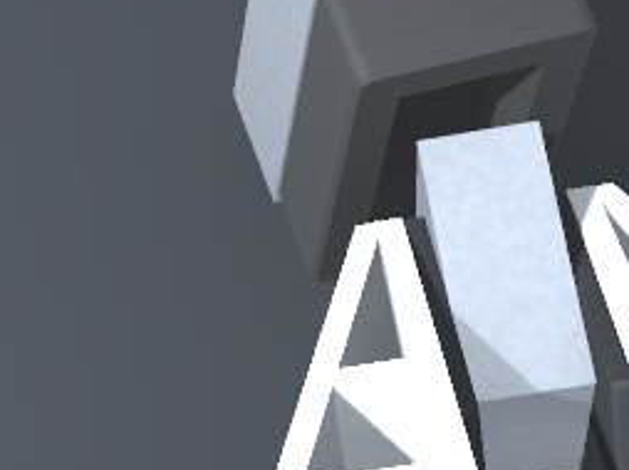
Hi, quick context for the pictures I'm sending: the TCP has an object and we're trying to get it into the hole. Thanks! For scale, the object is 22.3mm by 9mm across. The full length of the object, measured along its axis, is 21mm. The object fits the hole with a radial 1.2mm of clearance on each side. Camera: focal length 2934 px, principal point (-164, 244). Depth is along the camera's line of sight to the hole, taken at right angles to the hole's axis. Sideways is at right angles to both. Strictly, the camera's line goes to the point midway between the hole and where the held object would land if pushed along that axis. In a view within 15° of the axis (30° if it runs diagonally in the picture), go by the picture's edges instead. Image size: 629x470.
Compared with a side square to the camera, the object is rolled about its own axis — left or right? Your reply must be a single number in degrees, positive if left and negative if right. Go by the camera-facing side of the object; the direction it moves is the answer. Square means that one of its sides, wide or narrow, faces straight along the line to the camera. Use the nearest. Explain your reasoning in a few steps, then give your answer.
Across its leading end, its midline runs from (416, 196) to (532, 177)
Square to the camera, that would run from (416, 198) to (532, 175)
So it's rolled about 5° right
Final answer: -5
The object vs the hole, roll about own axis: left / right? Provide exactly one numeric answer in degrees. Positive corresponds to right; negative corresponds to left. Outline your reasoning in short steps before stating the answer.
Across its leading end, its midline runs from (416, 196) to (532, 177)
Matched to the hole, that would run from (417, 192) to (531, 180)
So it's rolled about 9° left
Final answer: -9
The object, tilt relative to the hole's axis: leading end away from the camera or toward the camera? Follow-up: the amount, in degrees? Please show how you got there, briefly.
If it were straight, the object would be seen about 65° from end-on
It's seen about 68° from end-on
Its back end leans 68 - 65 = 3° away from the camera, so its leading end points toward the camera
Final answer: toward, 3 degrees
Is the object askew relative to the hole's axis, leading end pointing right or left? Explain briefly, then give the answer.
Leading end at (474, 186)
20 mm back along its center line: (524, 427)
If it were straight, that would be at (567, 410)
The difference has a component of 46.8 px left
At about 13.59 px/mm, that's 46.8 / 13.59 = 3.4 mm
Its back end leans asin(3.4 / 20) = 10° that way, so its leading end points right
Final answer: right
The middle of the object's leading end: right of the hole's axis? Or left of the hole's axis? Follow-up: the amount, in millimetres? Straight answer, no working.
right, 1.2 mm
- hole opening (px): (448, 163)
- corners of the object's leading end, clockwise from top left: (416, 140), (538, 119), (527, 229), (415, 247)
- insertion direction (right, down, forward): [-0.25, -0.85, 0.47]
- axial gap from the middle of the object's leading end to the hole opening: 2.7 mm
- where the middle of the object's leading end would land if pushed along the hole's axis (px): (462, 158)
